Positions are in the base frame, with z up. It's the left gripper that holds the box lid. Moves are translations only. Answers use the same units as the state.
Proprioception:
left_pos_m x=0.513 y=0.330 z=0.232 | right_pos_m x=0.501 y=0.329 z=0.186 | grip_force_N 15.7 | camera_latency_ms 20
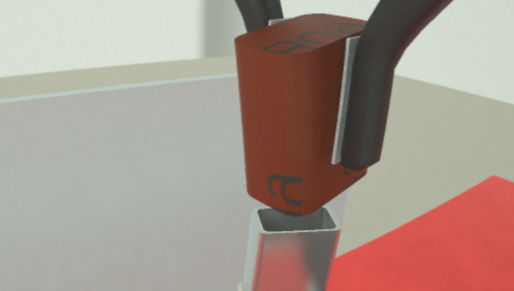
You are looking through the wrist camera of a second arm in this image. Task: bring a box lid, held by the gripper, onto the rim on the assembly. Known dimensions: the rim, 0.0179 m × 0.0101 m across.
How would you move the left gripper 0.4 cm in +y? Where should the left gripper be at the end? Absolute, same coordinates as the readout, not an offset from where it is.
x=0.513 y=0.334 z=0.232
